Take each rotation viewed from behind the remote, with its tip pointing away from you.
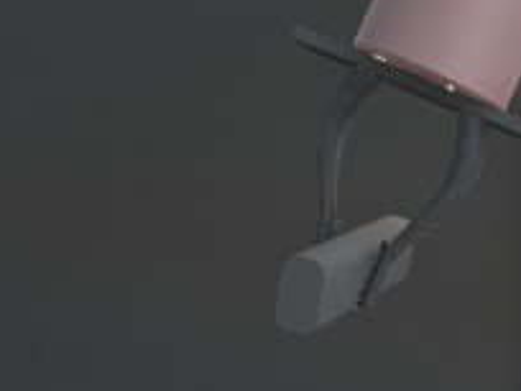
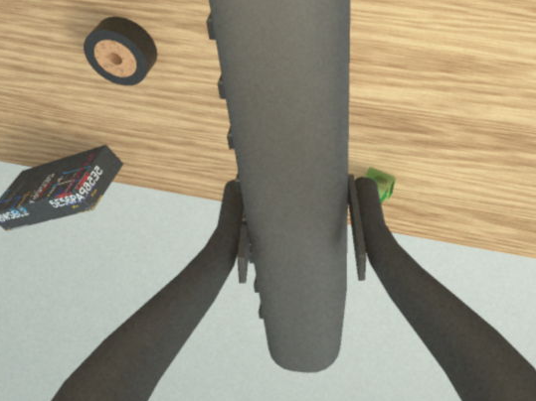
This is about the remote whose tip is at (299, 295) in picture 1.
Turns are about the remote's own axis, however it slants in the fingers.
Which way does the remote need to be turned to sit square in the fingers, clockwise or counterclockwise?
Counterclockwise
